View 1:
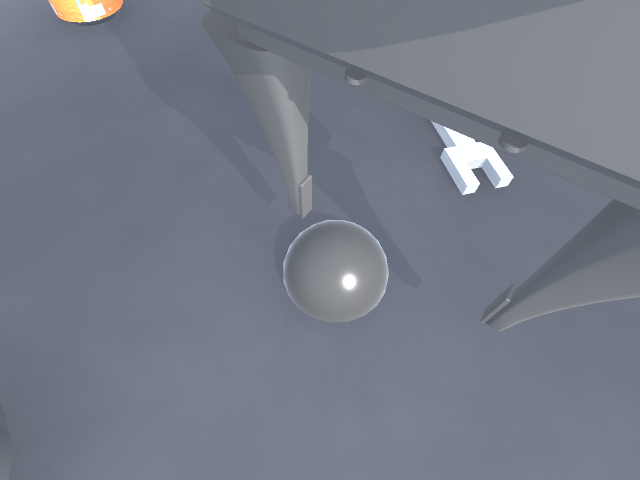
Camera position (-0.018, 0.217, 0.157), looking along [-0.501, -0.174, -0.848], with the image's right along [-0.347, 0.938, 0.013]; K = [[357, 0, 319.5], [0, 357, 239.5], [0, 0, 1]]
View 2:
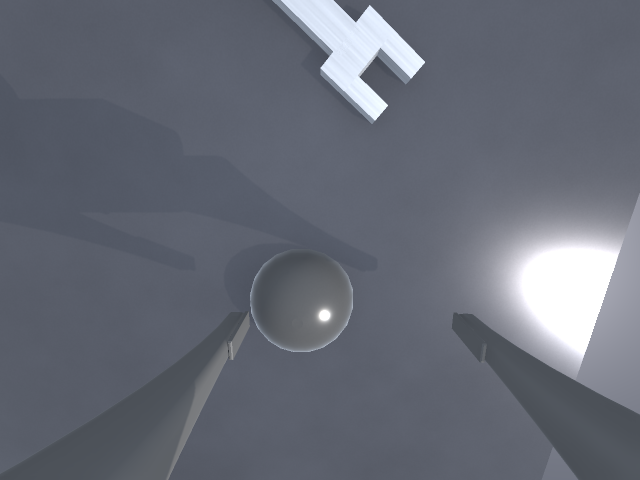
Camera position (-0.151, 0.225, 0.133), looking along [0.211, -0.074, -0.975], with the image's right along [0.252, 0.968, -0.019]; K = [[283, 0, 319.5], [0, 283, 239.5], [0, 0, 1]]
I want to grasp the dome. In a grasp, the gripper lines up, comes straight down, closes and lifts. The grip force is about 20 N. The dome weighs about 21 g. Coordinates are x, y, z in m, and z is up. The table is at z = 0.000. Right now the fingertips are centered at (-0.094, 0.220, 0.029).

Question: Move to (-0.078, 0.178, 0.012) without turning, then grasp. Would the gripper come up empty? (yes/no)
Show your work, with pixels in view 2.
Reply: Open fingertips: (186, 349) and (353, 351)
Their height above the table: 0.012 m
Way in: clear.
The fingers overlap it by 0.006 m from their tips.
They only catch its edge, so the first finger pushes it aside.
Answer: yes
